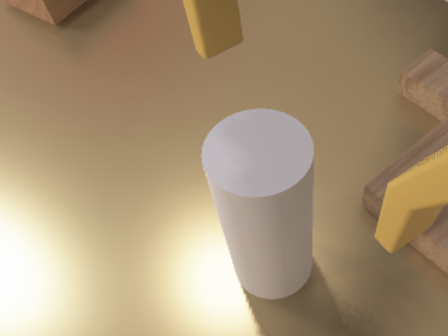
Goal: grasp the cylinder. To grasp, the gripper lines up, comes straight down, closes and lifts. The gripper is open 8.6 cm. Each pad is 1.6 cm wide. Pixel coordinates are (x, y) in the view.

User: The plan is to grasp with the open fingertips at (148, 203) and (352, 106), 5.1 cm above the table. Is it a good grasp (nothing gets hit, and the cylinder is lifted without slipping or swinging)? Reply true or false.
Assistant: false
